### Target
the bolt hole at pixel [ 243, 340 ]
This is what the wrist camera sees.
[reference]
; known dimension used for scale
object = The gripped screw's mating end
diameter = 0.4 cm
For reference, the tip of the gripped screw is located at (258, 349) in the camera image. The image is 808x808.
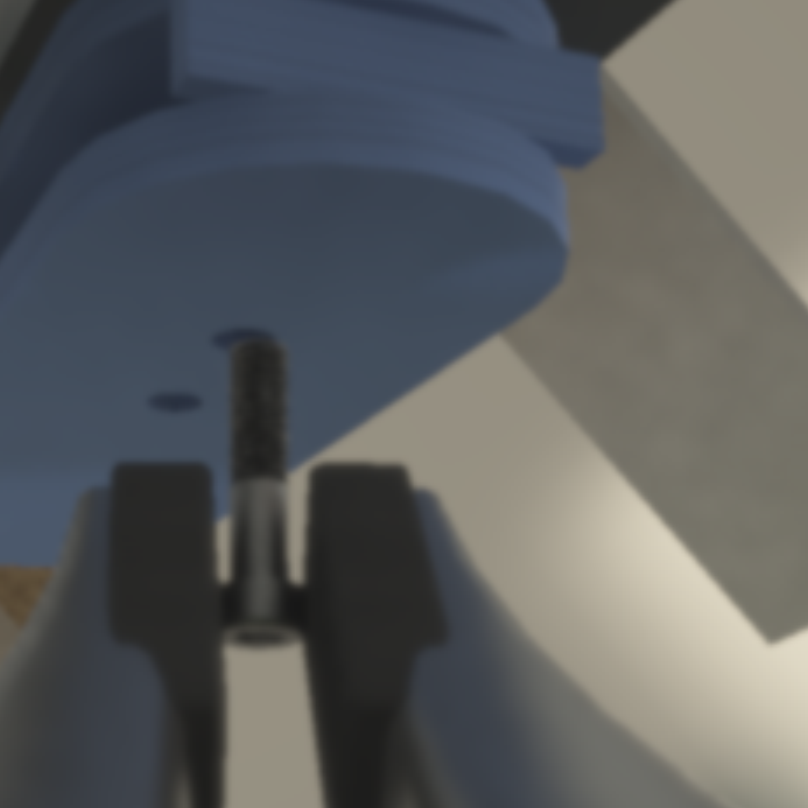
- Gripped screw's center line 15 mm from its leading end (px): (259, 563)
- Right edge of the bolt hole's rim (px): (275, 340)
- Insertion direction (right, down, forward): [0.00, -0.97, 0.25]
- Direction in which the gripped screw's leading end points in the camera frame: [0.01, -0.95, 0.32]
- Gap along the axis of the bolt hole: 8 mm
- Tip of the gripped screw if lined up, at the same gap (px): (244, 434)
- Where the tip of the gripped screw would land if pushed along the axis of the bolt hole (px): (257, 243)

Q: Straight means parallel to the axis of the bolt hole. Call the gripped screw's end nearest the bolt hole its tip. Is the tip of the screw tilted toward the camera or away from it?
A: away

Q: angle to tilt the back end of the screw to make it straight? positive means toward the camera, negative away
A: -5°

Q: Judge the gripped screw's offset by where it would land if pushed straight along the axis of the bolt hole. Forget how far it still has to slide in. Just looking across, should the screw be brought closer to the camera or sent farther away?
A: farther away

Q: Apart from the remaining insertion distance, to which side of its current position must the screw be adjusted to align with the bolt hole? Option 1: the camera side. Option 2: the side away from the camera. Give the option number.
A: 2
